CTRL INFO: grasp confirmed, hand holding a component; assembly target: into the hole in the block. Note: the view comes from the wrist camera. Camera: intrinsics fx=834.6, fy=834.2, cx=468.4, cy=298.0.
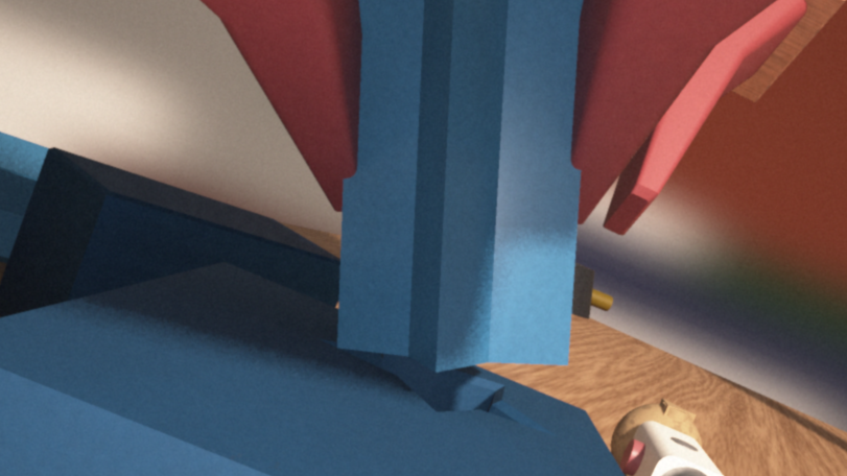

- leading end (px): (456, 350)
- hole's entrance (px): (440, 379)
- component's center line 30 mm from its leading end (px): (469, 91)
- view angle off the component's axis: 80.2°
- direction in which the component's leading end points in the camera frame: [-0.05, 0.99, 0.11]
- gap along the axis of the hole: 4.8 mm
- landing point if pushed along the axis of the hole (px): (440, 387)
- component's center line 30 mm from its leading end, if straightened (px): (557, 112)

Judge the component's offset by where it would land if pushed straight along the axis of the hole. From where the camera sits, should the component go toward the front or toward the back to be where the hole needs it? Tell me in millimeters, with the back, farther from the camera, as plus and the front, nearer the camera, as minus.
+3.9 mm

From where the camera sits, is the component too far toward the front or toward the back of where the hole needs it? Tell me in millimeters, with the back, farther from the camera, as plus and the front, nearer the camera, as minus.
-3.9 mm

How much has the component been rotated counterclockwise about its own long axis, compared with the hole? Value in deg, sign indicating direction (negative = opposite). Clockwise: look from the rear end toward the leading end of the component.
-8.4

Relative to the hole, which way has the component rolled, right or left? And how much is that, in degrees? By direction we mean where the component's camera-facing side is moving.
left, 8.4°

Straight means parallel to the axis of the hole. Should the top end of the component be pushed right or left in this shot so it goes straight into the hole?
Right.

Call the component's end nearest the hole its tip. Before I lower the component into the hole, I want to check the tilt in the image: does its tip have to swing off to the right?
No

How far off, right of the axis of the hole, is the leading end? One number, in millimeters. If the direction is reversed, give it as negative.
0.4
